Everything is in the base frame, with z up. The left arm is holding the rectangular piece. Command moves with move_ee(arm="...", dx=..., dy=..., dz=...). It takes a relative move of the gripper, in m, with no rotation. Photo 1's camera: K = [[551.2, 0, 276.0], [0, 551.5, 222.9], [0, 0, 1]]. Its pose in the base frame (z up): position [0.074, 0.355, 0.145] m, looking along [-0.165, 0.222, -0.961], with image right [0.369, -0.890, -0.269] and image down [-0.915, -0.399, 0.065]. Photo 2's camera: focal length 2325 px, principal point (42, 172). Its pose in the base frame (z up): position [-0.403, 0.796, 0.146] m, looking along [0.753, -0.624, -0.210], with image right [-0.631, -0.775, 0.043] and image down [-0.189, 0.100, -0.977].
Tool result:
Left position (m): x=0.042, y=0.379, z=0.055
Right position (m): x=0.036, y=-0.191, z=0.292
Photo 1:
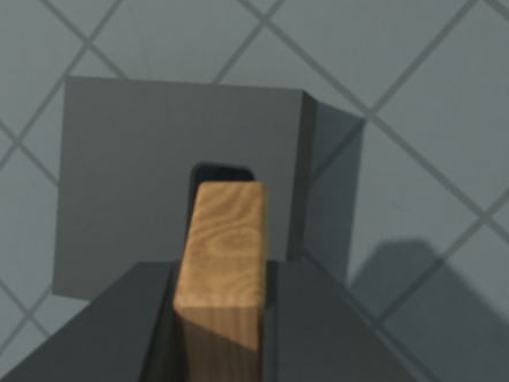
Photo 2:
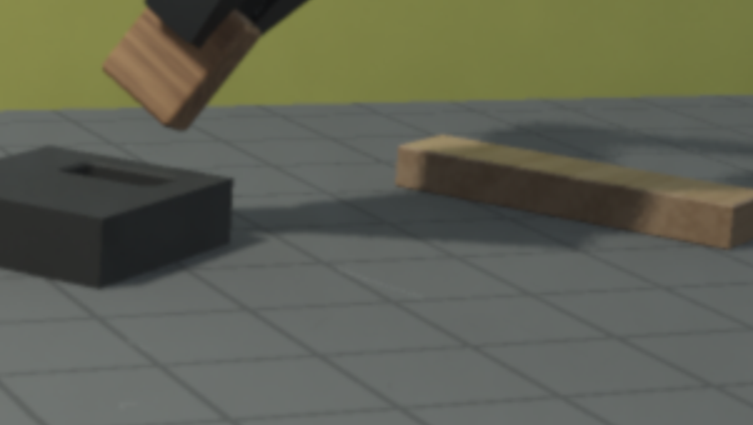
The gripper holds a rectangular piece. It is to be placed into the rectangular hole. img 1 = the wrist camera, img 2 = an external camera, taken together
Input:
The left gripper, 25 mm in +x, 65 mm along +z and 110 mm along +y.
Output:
move_ee(arm="left", dx=0.025, dy=0.110, dz=0.065)
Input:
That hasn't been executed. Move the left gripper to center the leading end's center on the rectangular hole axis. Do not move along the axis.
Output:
move_ee(arm="left", dx=-0.004, dy=0.010, dz=0.000)
